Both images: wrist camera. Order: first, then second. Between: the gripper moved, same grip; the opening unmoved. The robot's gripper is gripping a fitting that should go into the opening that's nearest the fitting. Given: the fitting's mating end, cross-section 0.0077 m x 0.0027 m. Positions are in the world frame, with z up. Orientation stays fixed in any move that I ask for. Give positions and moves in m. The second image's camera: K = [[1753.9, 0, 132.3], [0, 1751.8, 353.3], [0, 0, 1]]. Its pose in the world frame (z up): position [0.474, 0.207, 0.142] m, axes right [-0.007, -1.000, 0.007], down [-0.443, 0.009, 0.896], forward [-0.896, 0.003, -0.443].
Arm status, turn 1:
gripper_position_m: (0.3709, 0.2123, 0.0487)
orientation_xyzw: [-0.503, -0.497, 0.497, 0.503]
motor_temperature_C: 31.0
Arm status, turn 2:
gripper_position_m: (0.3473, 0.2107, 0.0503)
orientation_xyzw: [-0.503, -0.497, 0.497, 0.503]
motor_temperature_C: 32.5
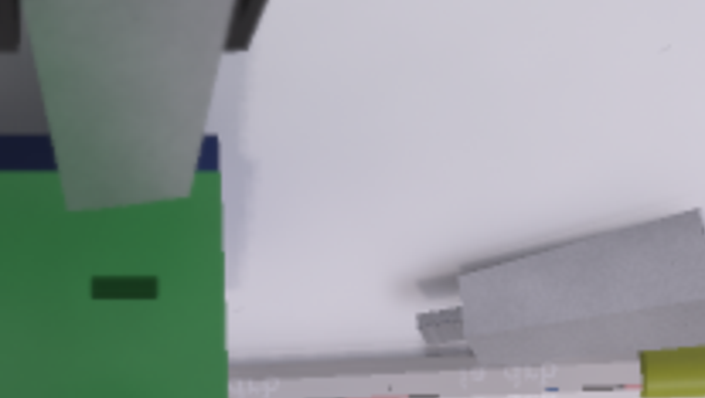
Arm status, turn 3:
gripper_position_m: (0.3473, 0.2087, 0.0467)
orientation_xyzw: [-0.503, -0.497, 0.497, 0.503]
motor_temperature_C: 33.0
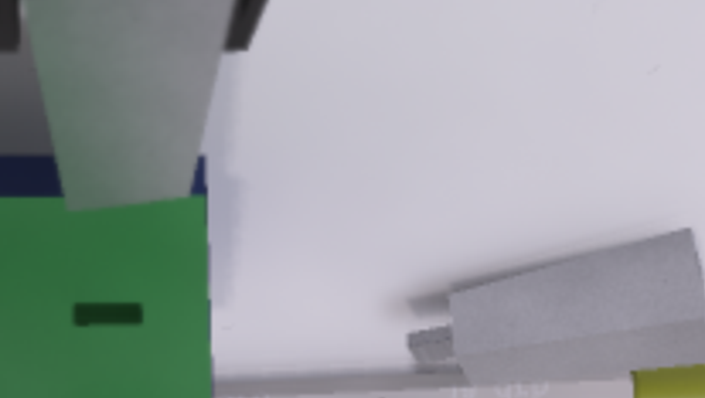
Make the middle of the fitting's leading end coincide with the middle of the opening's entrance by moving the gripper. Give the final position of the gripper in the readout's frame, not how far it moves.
(0.3215, 0.2106, 0.0474)
